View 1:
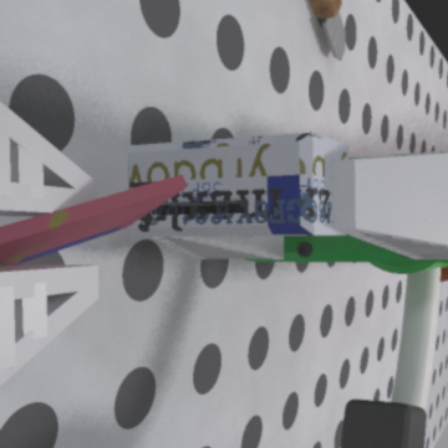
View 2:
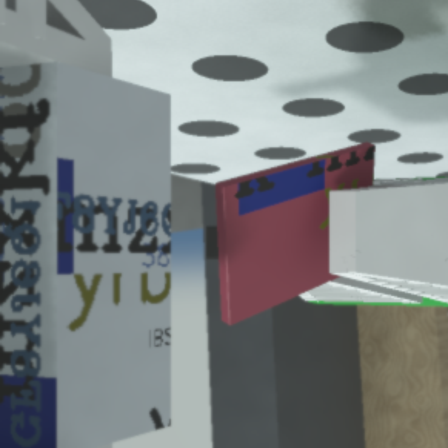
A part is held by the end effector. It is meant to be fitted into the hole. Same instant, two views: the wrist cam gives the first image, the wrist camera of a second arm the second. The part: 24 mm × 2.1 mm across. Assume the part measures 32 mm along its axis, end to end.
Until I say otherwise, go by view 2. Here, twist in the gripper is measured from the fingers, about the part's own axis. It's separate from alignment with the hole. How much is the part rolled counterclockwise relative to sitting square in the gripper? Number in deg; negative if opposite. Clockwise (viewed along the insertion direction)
16

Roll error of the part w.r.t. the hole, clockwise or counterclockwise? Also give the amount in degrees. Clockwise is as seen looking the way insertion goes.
Counterclockwise, 19°

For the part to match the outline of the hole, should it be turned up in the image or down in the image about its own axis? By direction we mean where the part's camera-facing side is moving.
Up

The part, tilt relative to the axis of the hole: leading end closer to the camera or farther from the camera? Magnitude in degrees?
Farther, 19°

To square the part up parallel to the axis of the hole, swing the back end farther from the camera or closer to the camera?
Farther

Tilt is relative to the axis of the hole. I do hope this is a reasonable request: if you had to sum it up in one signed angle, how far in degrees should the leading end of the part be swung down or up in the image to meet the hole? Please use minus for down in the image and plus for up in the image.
+18°
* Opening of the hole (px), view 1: (193, 207)
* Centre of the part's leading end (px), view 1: (152, 203)
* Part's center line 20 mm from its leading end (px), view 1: (33, 240)
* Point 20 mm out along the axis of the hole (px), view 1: (116, 202)
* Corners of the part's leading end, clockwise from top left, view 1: (121, 217), (182, 174), (188, 186), (126, 227)
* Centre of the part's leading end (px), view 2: (222, 257)
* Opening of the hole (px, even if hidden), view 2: (146, 230)
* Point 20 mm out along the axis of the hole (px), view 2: (240, 234)
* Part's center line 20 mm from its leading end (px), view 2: (320, 222)
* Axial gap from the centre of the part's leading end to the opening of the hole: 16 mm
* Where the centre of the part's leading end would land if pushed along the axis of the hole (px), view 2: (146, 257)
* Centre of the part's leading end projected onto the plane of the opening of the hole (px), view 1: (208, 206)
